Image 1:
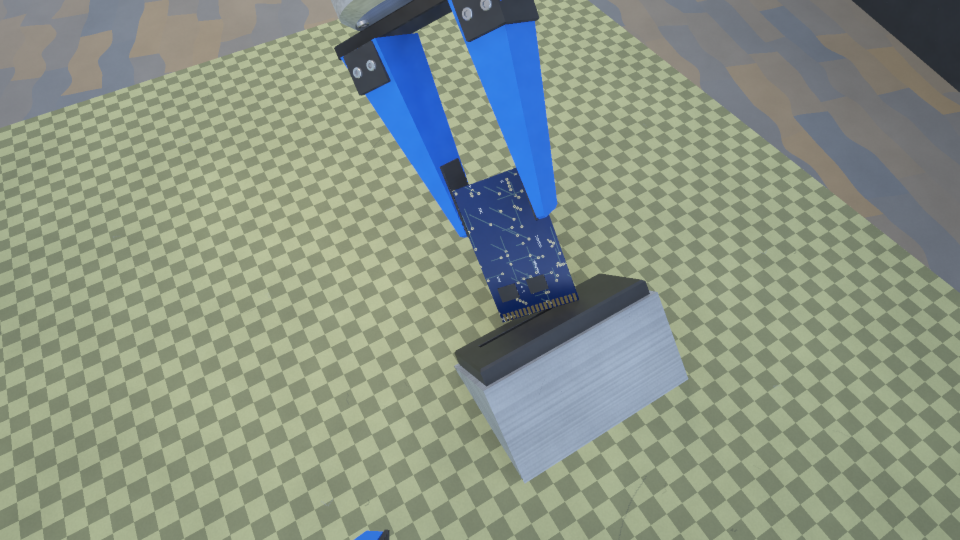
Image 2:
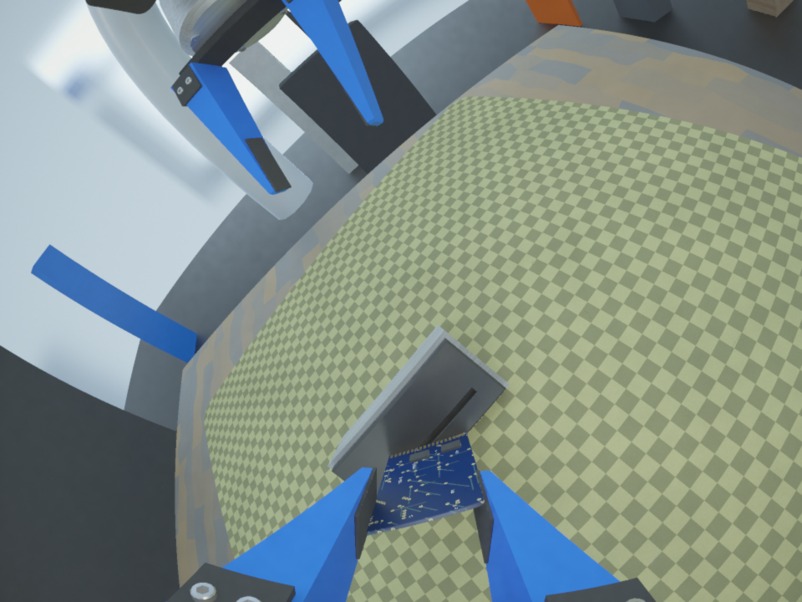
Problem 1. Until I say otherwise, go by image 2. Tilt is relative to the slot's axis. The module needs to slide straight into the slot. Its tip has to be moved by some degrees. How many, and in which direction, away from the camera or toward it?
2 degrees, toward the camera.
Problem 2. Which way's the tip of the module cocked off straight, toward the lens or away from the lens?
Away
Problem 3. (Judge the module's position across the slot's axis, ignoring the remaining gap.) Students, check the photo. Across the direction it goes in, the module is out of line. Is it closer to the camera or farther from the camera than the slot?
Farther
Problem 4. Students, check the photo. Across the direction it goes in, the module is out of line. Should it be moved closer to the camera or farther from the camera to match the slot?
Closer
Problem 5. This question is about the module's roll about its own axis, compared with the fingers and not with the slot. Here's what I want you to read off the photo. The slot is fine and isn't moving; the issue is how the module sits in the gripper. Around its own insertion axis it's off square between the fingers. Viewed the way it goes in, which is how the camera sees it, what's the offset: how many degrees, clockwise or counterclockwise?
20 degrees counterclockwise
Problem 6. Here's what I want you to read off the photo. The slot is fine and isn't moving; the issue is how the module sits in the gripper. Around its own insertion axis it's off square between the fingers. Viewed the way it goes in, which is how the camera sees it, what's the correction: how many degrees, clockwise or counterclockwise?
20 degrees clockwise
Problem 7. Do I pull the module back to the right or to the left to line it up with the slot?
right
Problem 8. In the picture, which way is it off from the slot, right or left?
left
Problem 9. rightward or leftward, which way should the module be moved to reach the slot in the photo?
rightward
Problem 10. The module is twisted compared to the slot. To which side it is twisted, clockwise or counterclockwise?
Clockwise
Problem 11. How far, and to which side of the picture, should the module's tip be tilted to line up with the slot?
2° to the left
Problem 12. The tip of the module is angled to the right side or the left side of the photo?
It is angled to the right side.
